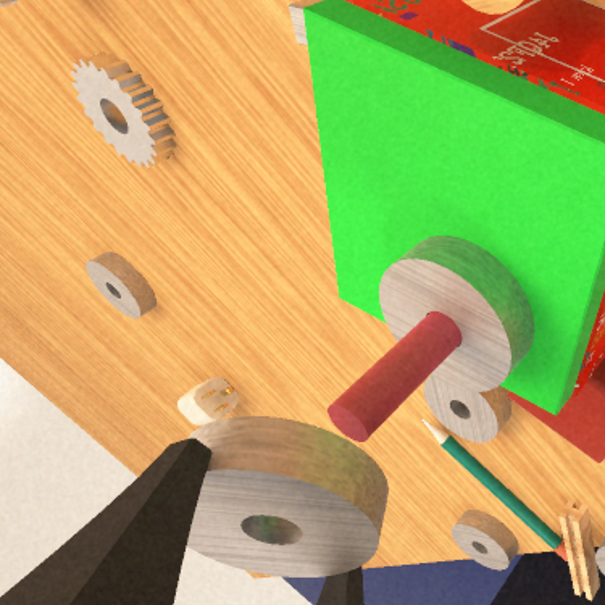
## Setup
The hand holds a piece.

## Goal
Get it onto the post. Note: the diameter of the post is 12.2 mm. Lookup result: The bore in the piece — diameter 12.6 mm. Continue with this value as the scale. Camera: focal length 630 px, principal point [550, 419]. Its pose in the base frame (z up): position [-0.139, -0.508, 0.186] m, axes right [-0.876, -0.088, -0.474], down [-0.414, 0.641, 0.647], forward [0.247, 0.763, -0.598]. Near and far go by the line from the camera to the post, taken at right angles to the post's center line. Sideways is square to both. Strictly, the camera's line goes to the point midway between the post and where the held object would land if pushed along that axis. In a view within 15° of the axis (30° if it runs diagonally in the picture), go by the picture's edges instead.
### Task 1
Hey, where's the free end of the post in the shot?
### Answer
[347, 423]

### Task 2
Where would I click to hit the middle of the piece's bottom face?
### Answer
[288, 478]

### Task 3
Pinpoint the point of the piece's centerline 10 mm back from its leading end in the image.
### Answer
[276, 516]

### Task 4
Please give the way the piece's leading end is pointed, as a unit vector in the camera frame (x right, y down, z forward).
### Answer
[0.00, -0.77, 0.64]

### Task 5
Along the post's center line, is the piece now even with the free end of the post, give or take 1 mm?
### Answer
no

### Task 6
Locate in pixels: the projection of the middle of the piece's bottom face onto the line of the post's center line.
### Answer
[290, 479]

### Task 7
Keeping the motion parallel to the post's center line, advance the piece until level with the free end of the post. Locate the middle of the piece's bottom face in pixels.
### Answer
[345, 423]

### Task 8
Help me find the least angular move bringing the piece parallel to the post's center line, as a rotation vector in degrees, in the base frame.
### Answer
[0, 28, 0]

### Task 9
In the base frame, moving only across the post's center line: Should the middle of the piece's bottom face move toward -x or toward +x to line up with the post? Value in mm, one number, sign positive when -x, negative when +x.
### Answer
0.6

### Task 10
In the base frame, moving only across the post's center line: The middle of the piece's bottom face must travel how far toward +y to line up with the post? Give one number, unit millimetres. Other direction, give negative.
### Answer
-0.3

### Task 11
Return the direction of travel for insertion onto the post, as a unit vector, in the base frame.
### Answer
[0.00, 0.00, -1.00]

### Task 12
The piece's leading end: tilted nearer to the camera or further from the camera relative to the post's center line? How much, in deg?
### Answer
further, 17 degrees

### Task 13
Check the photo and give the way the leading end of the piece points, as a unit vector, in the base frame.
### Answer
[0.48, 0.00, -0.88]

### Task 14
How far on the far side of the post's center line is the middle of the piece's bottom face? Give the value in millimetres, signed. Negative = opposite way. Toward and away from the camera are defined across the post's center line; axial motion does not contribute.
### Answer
0.6

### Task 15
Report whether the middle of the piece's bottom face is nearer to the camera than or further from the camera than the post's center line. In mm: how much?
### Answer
further, 0.6 mm

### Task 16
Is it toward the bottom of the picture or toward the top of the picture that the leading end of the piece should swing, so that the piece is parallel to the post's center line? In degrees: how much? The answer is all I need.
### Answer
down, 23 degrees

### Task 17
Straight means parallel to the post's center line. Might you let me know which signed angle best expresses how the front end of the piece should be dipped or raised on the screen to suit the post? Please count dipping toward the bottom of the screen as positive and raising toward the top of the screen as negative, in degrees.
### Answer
+23°
